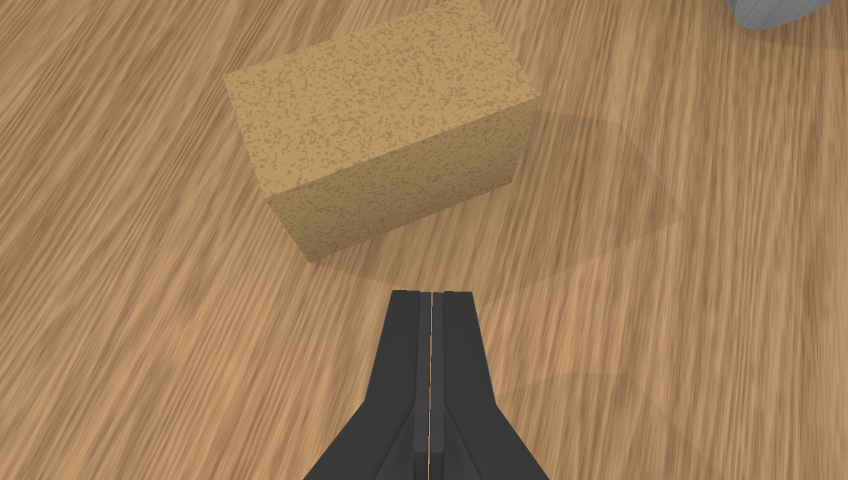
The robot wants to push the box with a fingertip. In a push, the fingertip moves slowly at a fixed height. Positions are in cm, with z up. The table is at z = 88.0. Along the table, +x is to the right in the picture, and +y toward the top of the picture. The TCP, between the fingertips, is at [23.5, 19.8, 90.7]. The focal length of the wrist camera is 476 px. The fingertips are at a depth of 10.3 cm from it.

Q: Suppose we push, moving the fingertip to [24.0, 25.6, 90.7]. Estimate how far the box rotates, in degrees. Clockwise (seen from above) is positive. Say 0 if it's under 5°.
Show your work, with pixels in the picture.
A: The push goes from [431, 331] to [449, 110].
In the picture, it goes mostly up.
The center of mass is at [386, 136]. Projected to the push's height, it's at [384, 122].
The push's line passes right of the center of mass.
Pushing up, right of the center of mass, turns it counterclockwise.
Answer: -32

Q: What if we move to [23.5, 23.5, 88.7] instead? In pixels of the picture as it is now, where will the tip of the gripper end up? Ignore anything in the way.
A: [430, 215]

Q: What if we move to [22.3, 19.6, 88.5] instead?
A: [383, 354]

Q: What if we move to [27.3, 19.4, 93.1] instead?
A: [661, 327]

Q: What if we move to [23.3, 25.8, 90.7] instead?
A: [421, 103]

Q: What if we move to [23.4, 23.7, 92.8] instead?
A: [424, 123]

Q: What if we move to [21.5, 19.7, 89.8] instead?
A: [348, 344]
